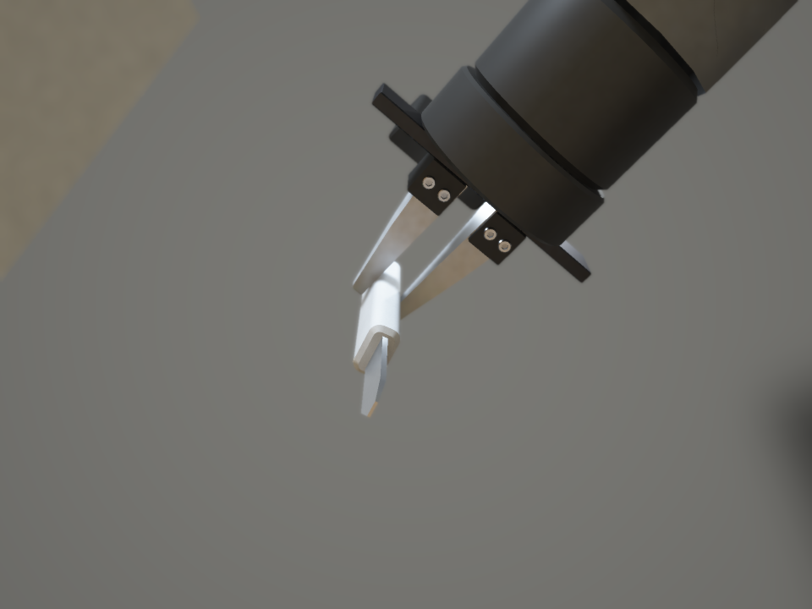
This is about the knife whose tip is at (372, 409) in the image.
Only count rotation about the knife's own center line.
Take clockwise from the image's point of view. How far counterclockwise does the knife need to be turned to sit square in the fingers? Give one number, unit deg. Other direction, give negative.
-13.9

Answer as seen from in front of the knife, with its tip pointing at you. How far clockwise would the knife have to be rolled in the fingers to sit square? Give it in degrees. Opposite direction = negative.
13.9
